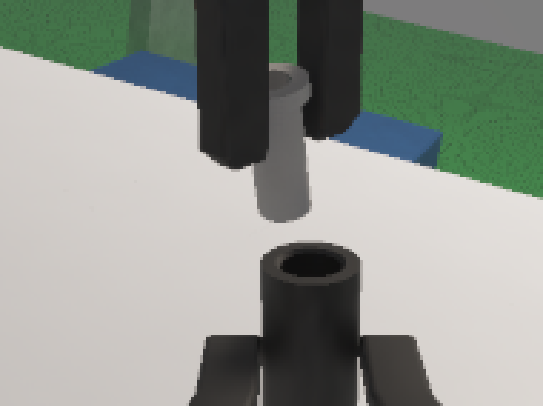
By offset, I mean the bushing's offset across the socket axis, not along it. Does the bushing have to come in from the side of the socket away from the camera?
No
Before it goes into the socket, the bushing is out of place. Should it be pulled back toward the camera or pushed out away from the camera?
Pushed out
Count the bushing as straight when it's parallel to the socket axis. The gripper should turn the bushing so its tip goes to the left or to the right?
So the tip goes to the left.
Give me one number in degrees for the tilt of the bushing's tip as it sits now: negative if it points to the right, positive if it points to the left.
-5°
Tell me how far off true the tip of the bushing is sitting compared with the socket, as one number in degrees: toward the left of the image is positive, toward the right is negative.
-5°
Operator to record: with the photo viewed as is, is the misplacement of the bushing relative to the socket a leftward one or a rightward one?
Leftward
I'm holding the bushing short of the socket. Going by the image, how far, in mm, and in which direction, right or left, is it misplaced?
3.2 mm, left
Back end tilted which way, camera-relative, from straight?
Toward the camera.
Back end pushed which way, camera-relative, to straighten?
Away from the camera.
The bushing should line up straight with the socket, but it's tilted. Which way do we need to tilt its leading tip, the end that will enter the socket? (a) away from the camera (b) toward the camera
b
